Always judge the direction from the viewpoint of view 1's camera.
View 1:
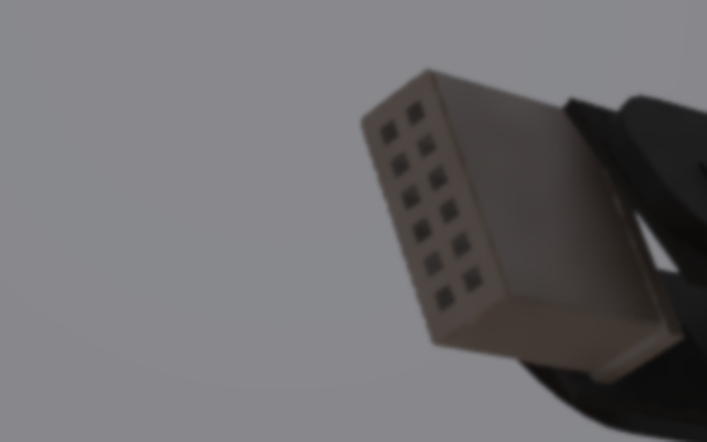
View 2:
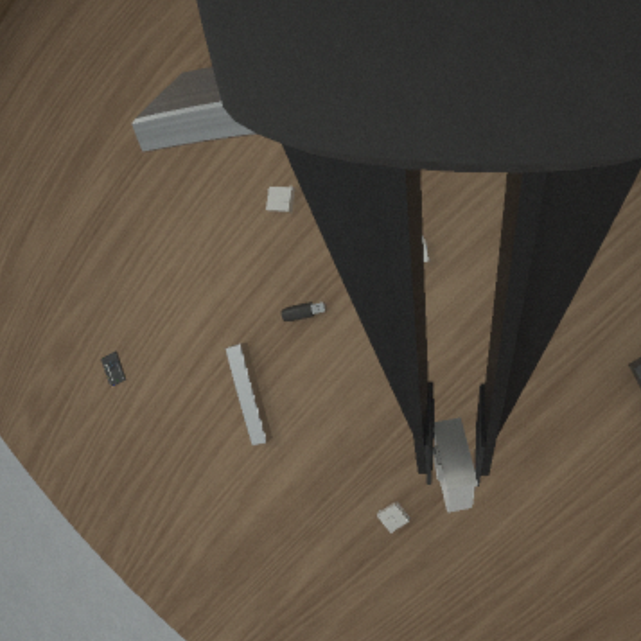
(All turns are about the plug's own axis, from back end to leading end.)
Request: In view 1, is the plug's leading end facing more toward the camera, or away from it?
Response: Toward
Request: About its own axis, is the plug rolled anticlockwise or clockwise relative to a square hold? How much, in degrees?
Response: 14 deg clockwise
